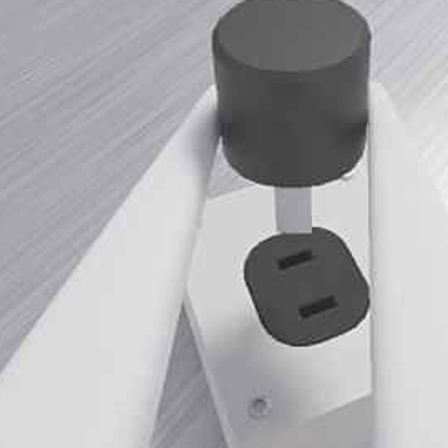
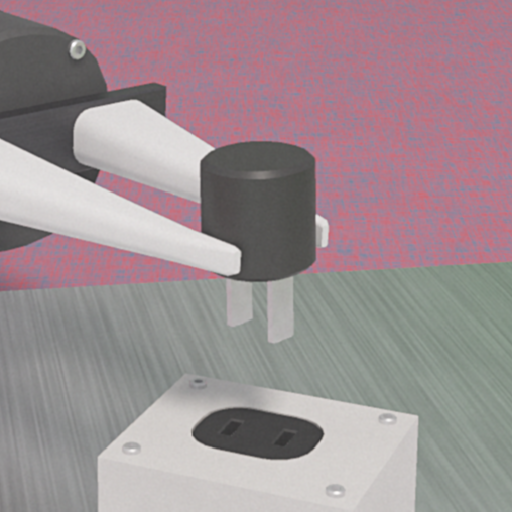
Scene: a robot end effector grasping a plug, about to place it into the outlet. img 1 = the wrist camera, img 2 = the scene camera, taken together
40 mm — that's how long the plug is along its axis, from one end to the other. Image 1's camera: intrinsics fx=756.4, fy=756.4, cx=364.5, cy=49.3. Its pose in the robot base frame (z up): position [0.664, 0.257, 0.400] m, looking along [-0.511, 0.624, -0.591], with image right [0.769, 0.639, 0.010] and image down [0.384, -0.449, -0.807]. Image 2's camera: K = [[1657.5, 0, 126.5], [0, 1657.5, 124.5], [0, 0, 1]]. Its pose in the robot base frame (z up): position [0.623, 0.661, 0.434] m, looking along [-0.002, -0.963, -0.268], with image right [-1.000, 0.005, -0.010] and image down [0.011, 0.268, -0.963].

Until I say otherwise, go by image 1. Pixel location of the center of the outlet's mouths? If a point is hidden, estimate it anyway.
(305, 281)
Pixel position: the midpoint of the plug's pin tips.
(296, 203)
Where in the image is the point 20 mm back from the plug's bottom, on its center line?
(294, 124)
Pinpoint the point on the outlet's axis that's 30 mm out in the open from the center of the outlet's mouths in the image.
(300, 178)
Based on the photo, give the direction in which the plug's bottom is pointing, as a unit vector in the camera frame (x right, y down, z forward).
[-0.04, 0.80, 0.60]
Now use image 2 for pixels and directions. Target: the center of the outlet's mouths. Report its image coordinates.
(257, 432)
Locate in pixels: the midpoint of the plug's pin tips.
(260, 331)
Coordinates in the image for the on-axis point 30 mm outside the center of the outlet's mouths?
(259, 305)
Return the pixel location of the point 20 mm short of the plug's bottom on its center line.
(258, 245)
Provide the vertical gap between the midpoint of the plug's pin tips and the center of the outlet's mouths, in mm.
24
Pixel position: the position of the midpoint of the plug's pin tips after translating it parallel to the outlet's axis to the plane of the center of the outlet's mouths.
(258, 430)
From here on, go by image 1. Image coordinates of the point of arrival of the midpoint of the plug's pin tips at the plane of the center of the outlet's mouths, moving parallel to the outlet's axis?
(301, 283)
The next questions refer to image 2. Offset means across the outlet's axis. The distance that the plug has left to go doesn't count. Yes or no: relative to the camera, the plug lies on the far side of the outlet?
Yes
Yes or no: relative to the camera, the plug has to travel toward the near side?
Yes
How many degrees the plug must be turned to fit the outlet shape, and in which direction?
24° counterclockwise
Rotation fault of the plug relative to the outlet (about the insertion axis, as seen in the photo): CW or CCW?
CW
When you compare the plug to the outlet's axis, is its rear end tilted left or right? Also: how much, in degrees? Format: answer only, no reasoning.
2° left
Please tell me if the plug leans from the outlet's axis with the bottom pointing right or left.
right
